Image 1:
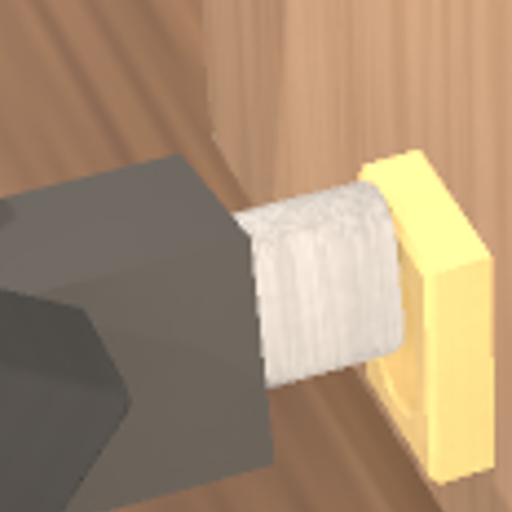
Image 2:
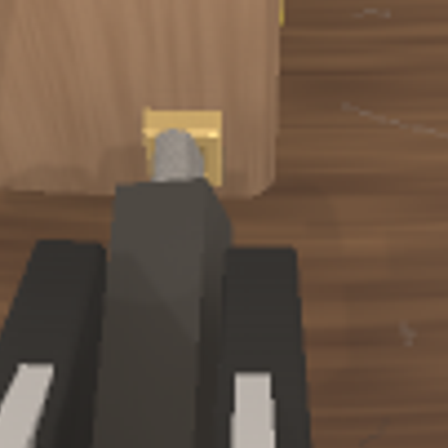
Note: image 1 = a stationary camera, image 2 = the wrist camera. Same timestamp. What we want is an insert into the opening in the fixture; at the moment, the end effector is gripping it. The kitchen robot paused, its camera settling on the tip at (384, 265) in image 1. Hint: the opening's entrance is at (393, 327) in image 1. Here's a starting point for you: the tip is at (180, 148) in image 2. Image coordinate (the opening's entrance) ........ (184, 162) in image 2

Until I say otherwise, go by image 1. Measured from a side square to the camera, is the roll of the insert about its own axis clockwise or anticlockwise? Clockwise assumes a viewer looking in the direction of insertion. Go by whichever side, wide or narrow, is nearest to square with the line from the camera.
clockwise
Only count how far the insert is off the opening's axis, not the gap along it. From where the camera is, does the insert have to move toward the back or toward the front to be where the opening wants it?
back
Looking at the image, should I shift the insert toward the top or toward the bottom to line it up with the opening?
Shift it toward the bottom of the image.
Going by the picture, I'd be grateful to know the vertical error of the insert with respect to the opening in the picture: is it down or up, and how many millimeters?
Up, 3 mm
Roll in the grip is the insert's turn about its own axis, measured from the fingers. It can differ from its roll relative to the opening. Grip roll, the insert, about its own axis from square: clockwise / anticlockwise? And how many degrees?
13 deg anticlockwise
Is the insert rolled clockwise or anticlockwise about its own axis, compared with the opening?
anticlockwise
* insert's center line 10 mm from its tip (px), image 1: (185, 318)
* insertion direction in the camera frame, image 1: [0.86, -0.23, 0.45]
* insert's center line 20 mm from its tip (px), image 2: (169, 301)
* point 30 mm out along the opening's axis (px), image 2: (173, 396)
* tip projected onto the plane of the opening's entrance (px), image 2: (180, 146)
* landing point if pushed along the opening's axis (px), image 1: (389, 263)
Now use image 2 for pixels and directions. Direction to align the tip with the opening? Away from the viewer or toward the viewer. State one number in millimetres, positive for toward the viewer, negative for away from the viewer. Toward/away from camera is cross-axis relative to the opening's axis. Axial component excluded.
-4
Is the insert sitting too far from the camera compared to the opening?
No
